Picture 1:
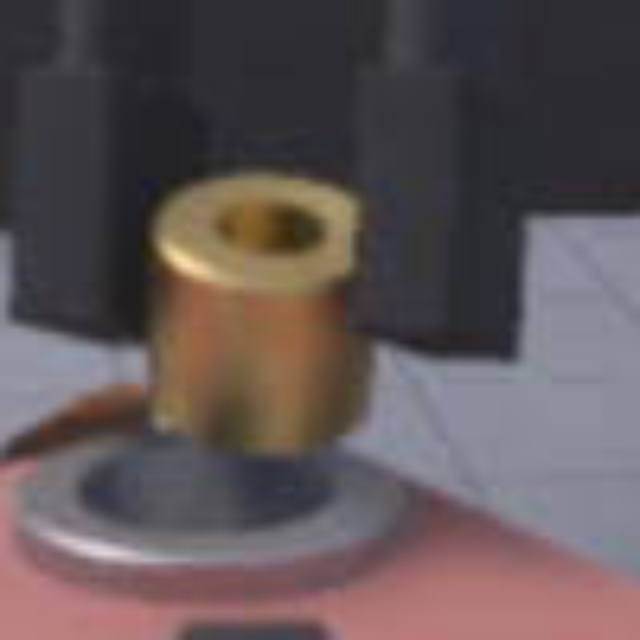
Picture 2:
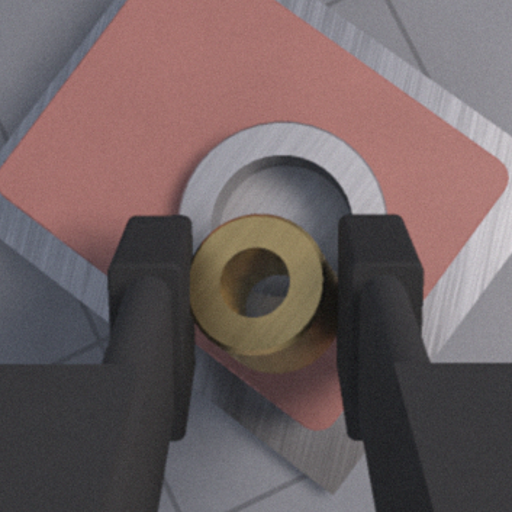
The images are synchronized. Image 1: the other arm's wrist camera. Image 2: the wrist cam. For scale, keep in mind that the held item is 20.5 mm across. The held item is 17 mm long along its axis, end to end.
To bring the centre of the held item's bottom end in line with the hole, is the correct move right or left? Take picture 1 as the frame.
Left

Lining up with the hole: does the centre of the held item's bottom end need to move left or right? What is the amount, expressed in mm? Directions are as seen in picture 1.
4.7 mm left

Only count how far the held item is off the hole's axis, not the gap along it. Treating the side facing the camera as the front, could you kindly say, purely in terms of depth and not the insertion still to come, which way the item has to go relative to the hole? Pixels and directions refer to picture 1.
Toward the front

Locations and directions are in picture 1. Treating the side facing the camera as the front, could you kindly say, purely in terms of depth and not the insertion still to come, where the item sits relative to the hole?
Behind it

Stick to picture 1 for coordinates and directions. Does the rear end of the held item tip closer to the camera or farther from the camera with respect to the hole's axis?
Closer

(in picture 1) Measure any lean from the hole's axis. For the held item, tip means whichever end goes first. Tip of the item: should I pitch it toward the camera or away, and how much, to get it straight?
Toward, 14.1°

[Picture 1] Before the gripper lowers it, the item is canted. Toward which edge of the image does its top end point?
Right

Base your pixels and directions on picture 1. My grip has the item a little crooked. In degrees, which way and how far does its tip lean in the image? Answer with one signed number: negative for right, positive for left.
3.7°
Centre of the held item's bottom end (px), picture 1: (259, 392)
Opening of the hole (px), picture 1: (206, 488)
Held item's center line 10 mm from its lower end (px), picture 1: (266, 295)
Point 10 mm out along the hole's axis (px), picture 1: (205, 377)
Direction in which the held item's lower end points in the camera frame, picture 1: [0.00, 0.81, 0.59]
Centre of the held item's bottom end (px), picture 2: (277, 307)
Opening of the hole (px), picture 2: (281, 225)
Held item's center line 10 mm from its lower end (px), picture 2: (264, 292)
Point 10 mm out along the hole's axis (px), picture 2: (278, 220)
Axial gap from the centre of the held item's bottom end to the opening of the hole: 4.8 mm
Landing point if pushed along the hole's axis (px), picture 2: (279, 307)
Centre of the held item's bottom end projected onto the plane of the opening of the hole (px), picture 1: (258, 442)

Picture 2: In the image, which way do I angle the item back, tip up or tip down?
Tip up

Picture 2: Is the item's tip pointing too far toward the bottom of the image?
Yes
